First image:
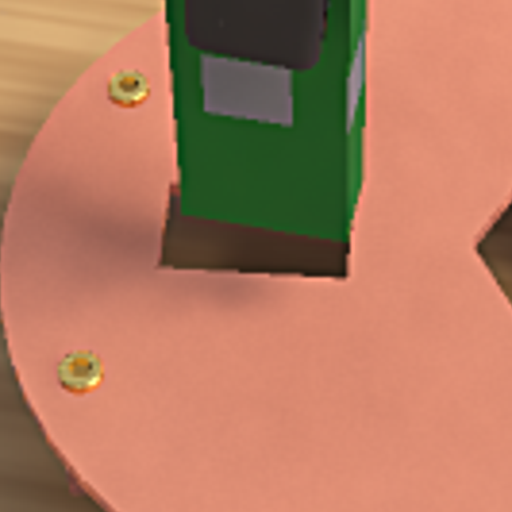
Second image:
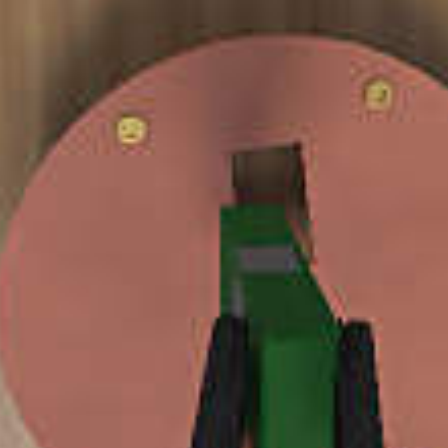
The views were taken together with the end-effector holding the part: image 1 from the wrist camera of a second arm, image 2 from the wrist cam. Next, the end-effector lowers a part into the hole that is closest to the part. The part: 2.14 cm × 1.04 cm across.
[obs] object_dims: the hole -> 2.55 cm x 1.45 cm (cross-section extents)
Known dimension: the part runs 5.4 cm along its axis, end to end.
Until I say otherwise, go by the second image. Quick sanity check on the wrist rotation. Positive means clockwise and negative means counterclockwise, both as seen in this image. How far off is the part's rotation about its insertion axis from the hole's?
7.8°

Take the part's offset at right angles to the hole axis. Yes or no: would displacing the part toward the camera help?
Yes

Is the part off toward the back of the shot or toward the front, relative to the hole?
Toward the back

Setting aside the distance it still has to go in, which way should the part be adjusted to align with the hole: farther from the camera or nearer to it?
Nearer

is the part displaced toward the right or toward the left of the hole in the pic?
toward the left

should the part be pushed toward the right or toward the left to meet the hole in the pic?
toward the right
